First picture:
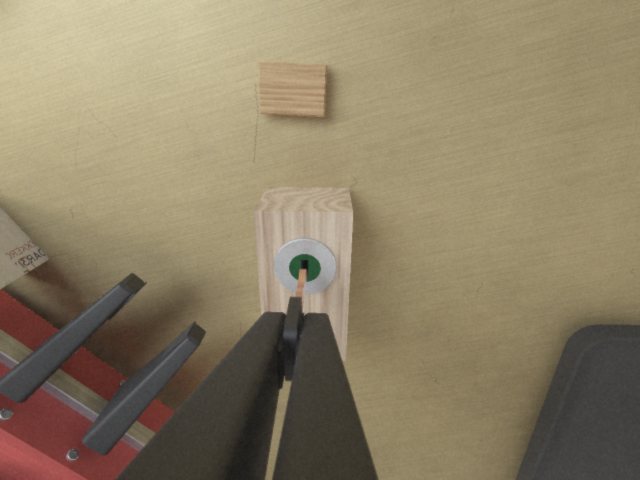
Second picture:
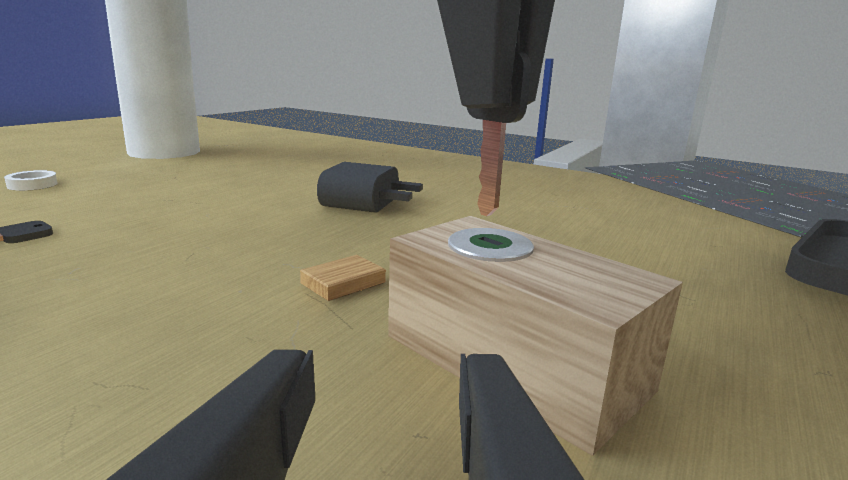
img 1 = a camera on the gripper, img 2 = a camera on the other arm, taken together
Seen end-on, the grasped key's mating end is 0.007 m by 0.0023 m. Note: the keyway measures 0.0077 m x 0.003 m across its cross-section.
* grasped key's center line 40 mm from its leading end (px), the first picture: (293, 343)
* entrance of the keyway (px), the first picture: (304, 268)
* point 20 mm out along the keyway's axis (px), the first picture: (301, 295)

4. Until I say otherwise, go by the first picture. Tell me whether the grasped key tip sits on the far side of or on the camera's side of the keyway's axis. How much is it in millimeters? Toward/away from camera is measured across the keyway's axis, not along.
camera's side, 2.6 mm

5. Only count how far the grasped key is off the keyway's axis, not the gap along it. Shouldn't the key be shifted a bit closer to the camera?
No

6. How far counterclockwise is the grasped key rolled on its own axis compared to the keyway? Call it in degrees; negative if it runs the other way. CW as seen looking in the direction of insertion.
0
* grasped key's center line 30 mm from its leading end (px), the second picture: (494, 113)
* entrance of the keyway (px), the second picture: (490, 241)
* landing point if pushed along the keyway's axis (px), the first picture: (304, 262)
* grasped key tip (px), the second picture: (486, 214)
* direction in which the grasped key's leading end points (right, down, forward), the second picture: [-0.04, 0.94, 0.34]
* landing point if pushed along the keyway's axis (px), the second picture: (484, 238)
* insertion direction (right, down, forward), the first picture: [0.03, -0.41, 0.91]

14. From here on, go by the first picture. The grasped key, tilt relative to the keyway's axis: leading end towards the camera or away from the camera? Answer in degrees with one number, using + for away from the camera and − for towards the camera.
0
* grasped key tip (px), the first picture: (303, 271)
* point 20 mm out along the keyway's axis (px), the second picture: (496, 176)
